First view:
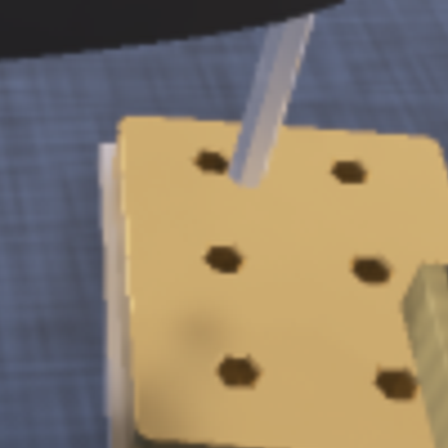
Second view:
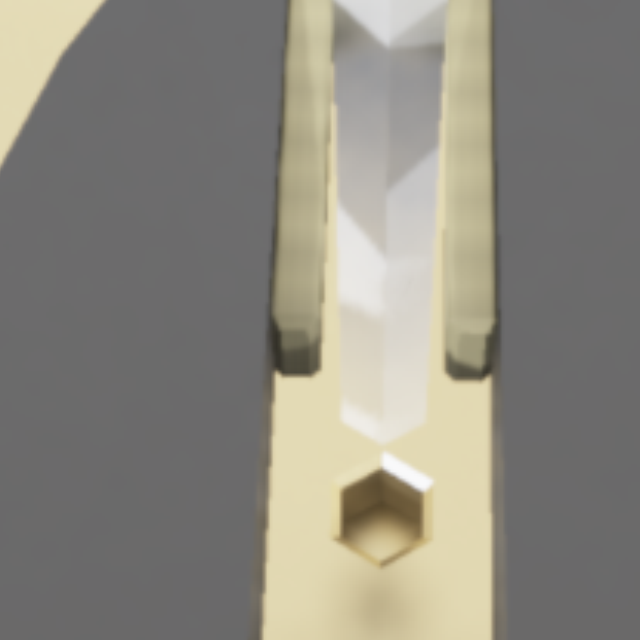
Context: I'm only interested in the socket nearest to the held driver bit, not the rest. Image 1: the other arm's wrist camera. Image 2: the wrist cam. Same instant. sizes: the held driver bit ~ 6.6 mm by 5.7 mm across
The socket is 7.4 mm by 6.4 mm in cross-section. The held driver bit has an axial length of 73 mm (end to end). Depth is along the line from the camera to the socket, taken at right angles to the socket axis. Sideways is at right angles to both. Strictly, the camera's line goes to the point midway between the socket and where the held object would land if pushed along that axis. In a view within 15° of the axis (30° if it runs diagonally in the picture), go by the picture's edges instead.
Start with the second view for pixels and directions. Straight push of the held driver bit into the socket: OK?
Yes. It's lined up and straight, so slide it straight in.
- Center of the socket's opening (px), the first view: x=223, y=256
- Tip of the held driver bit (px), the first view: x=246, y=177
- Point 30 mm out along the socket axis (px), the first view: x=258, y=140
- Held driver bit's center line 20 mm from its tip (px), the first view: x=271, y=91
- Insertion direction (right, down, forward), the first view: [-0.03, 0.71, 0.71]
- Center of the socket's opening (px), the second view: x=381, y=509
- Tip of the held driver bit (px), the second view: x=383, y=400
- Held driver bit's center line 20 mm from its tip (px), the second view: x=385, y=269
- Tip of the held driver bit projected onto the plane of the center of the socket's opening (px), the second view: x=381, y=512
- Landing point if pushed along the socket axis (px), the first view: x=222, y=256
